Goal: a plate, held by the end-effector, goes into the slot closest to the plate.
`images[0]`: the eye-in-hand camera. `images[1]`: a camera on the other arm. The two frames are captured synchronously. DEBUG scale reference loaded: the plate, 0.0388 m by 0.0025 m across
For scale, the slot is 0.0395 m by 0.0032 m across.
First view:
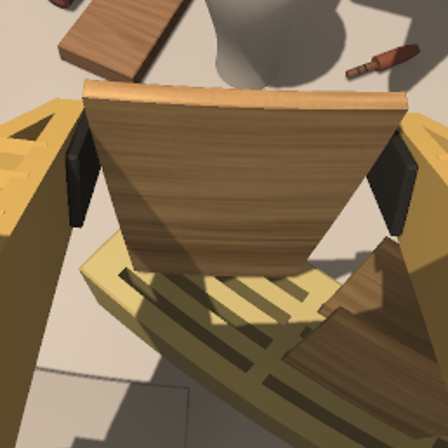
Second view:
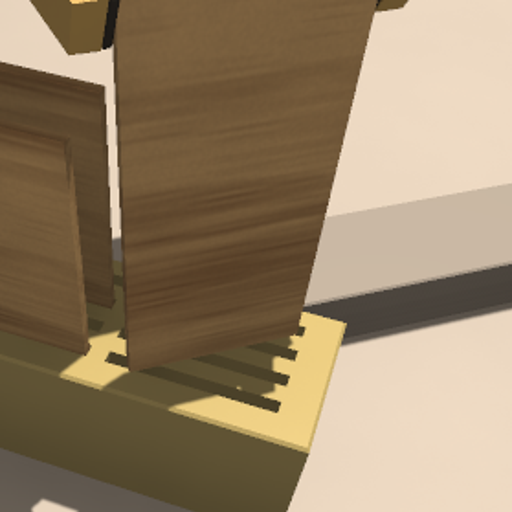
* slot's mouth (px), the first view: (222, 276)
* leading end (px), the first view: (214, 271)
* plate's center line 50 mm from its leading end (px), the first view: (227, 205)
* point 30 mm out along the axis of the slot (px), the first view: (231, 238)
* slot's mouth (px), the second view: (202, 356)
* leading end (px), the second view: (213, 349)
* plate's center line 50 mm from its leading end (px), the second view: (235, 140)
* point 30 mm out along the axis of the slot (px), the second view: (213, 253)
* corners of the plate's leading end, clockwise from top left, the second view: (126, 364), (292, 327), (296, 335), (129, 372)
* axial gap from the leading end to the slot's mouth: 2.2 mm
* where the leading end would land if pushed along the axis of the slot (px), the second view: (212, 356)
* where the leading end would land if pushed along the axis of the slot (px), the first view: (214, 273)
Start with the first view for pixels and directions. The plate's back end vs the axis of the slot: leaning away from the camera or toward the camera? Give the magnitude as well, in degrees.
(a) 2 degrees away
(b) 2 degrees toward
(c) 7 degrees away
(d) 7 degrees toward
b
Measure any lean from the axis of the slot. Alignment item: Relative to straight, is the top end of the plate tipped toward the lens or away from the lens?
The top end is tipped 2° toward the lens.
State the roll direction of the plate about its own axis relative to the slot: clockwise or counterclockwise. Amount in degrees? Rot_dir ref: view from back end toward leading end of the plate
counterclockwise, 37 degrees
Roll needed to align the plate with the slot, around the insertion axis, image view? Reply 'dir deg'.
cw 37
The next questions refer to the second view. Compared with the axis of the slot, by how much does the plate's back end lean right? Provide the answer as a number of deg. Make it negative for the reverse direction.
-1
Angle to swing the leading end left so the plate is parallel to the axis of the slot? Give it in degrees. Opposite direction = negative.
1
